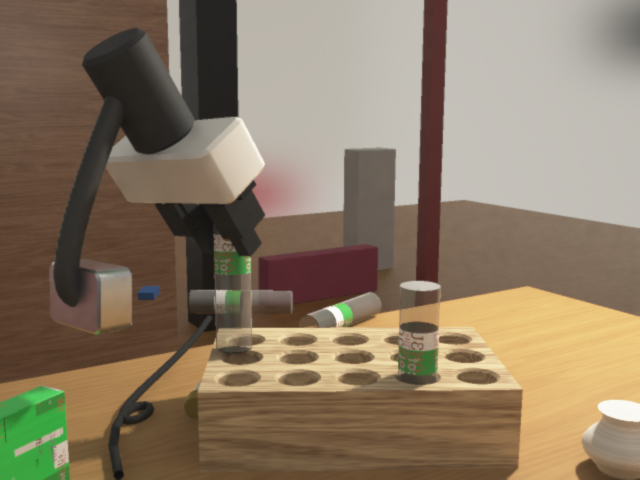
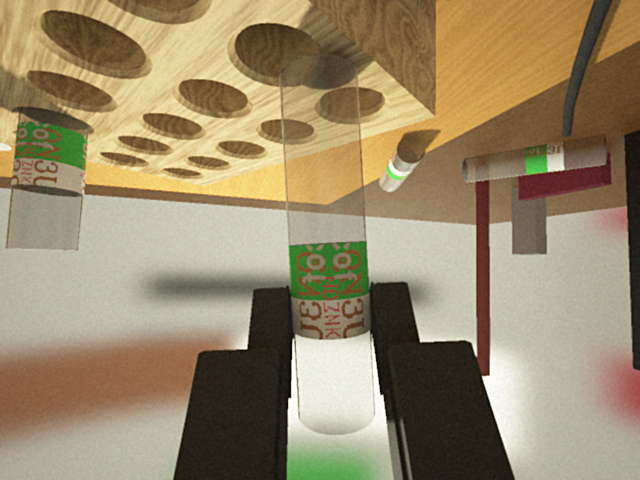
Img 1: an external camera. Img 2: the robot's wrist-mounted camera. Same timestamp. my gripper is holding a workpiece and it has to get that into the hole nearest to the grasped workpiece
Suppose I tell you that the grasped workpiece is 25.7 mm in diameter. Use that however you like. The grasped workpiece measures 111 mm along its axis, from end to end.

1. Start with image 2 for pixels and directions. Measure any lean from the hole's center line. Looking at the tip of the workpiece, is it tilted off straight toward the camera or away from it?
Toward
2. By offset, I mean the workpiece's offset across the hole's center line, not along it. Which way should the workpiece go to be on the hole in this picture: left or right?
left
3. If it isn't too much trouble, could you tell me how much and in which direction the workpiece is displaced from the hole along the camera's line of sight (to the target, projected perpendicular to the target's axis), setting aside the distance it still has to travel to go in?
3.6 mm away from the camera
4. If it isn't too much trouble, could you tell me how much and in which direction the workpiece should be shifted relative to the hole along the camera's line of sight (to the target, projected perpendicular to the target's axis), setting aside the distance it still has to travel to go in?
3.6 mm toward the camera
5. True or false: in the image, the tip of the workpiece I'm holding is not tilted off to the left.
False
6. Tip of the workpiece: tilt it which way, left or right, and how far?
5° to the right
